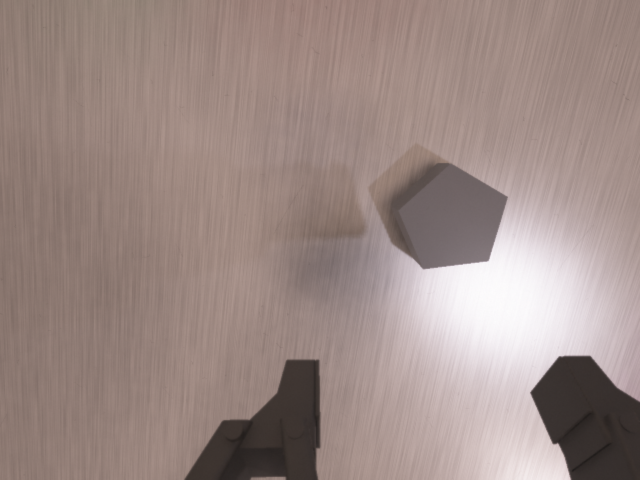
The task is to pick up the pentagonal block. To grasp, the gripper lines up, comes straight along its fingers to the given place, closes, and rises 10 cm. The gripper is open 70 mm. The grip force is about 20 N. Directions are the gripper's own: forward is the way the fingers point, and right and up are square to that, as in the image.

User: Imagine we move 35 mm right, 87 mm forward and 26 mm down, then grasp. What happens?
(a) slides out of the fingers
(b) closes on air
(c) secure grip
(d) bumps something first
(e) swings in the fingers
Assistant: c

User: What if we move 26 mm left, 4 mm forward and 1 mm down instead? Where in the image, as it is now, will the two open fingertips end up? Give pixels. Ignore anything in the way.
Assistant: (237, 370) and (456, 366)

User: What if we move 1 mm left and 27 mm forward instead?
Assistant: (315, 308) and (506, 306)
